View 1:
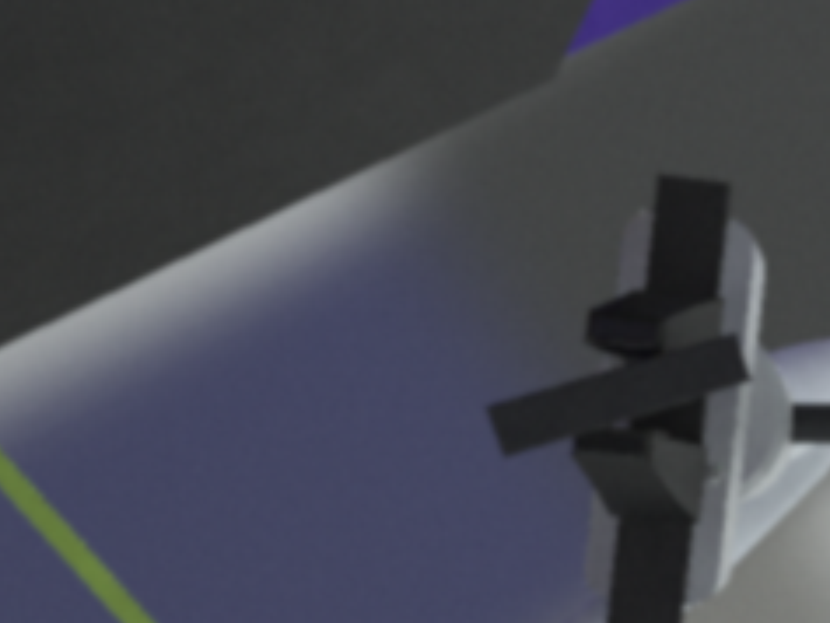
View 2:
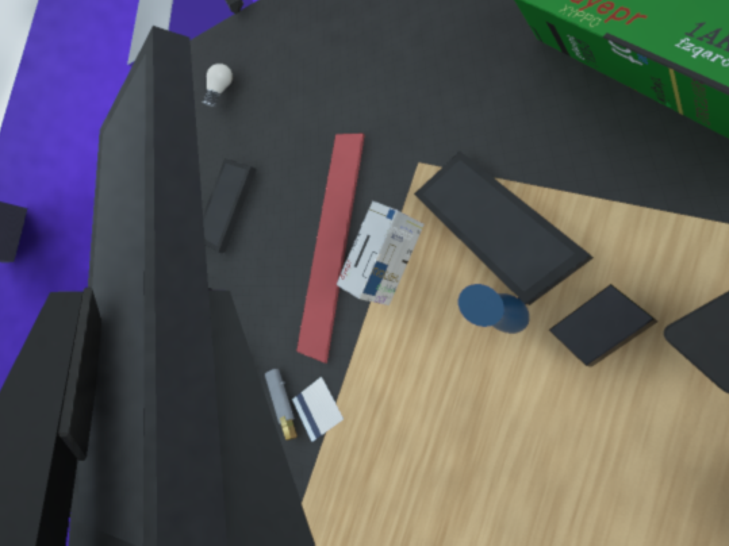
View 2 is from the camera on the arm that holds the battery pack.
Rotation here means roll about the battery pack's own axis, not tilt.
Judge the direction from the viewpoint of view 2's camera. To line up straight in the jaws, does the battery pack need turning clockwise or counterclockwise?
counterclockwise
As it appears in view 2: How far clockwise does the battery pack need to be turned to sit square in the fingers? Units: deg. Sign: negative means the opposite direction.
-25
